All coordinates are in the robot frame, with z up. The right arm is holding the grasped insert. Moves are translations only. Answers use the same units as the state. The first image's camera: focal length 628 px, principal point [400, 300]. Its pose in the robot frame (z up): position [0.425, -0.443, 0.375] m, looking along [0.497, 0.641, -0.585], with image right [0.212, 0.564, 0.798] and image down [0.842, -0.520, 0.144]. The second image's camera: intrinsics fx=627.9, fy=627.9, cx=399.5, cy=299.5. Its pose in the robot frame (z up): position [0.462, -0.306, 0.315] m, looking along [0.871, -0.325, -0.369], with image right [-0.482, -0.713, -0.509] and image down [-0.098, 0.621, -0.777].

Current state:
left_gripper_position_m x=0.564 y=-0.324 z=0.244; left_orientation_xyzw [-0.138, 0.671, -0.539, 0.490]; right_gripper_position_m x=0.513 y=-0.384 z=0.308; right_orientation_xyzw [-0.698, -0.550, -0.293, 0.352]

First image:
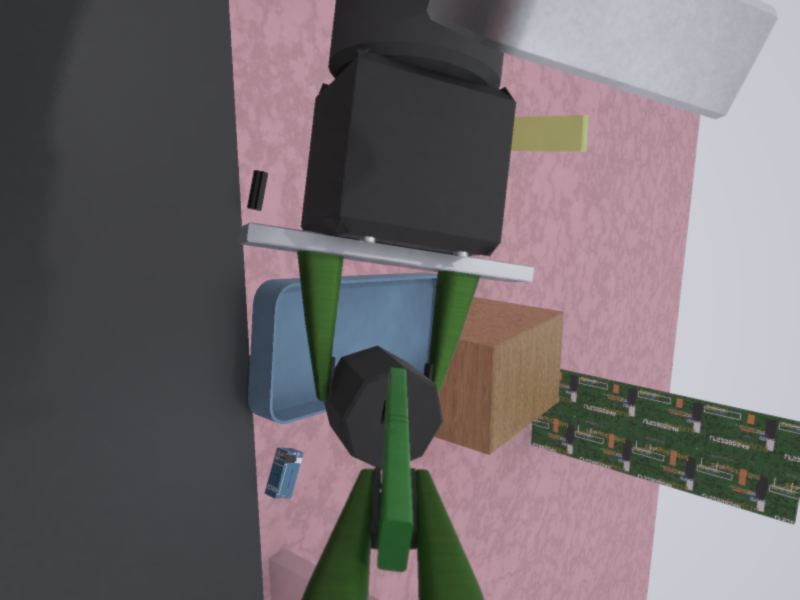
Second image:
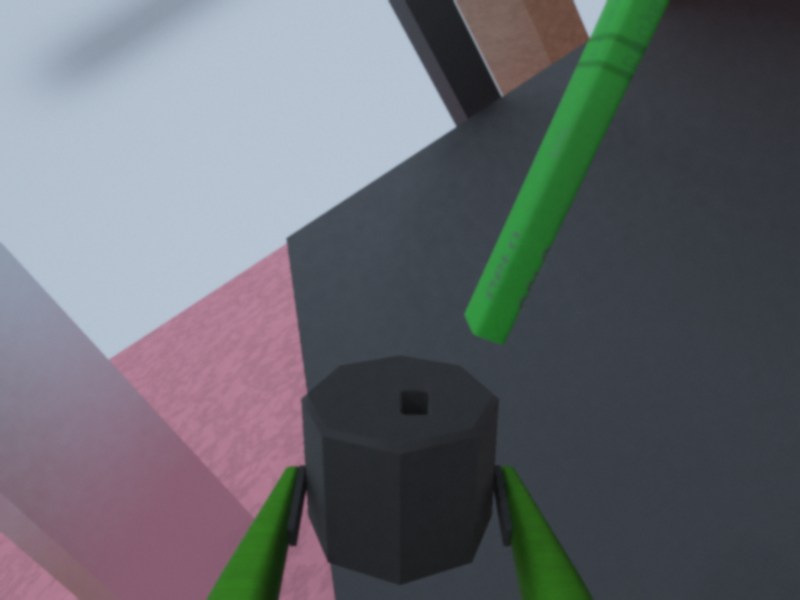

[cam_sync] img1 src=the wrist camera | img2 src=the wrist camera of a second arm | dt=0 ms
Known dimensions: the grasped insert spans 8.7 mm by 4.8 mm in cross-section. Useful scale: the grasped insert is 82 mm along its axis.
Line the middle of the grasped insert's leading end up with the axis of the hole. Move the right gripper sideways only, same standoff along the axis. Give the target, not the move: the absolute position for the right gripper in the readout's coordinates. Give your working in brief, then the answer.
Now at x=0.513 y=-0.384 z=0.308
Move by x=0.019 y=-0.002 z=0.003
x: 0.513 + 0.019 = 0.532
y: -0.384 - 0.002 = -0.386
z: 0.308 + 0.003 = 0.311
=> x=0.532 y=-0.386 z=0.311
